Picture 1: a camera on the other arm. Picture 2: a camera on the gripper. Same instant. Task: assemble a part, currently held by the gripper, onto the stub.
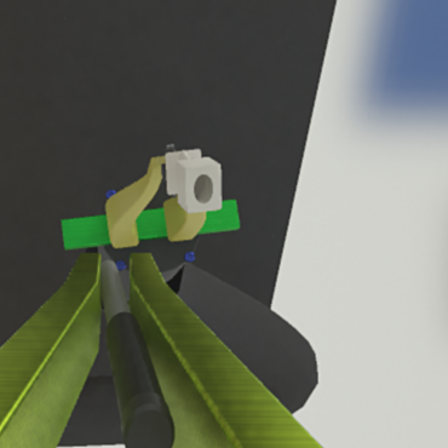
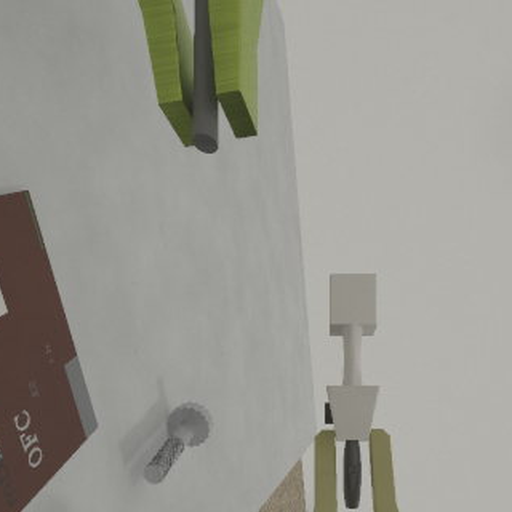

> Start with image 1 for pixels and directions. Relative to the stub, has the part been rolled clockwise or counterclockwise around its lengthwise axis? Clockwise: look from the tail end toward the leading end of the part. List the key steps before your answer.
Across its leading end, its midline runs from [202, 165] to [204, 211]
Matched to the stub, that would run from [205, 165] to [202, 211]
So it's rolled about 6° clockwise
=> Clockwise

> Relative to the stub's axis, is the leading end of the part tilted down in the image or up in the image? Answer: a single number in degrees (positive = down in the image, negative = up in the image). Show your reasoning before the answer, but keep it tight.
Leading end at [203, 189]
50 mm back along its center line: [167, 158]
If it were straight, that would be at [171, 164]
The difference has a component of 5.7 px up in the image
At about 2.81 px/mm, that's 5.7 / 2.81 = 2.0 mm
Its tail end leans asin(2.0 / 50) = 2° that way, so its leading end points down in the image
=> 2

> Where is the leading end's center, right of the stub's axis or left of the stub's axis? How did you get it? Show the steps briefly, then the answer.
Leading end at [203, 189], stub at [107, 275]
Gap along the axis ≈ 26.5 mm
Pushed straight on, it lands at [229, 209]
Its miss has a component of 119.1 px right
Scale that way ≈ 4.05 px/mm
Offset = 119.1 / 4.05 = 29.4 mm
=> Right

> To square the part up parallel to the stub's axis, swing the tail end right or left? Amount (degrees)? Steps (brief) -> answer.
Leading end at [203, 189]
50 mm back along its center line: [167, 158]
If it were straight, that would be at [171, 164]
The difference has a component of 4.1 px left
At about 2.74 px/mm, that's 4.1 / 2.74 = 1.5 mm
Its tail end leans asin(1.5 / 50) = 2° that way, so its leading end points right
=> 2° right

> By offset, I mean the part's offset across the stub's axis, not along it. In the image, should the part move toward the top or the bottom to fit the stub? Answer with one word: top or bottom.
bottom
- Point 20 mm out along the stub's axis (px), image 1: [101, 252]
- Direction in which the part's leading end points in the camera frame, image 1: [0.11, 0.38, -0.92]
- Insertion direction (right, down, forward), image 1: [0.08, 0.34, -0.94]
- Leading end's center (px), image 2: [352, 281]
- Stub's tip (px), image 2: [205, 143]
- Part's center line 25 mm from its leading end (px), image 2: [352, 391]
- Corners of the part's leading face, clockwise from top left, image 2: [329, 273], [377, 273], [372, 289], [329, 289]
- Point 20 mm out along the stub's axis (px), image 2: [204, 233]
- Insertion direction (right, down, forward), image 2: [-0.02, -0.99, 0.16]
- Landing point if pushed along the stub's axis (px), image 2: [349, 172]
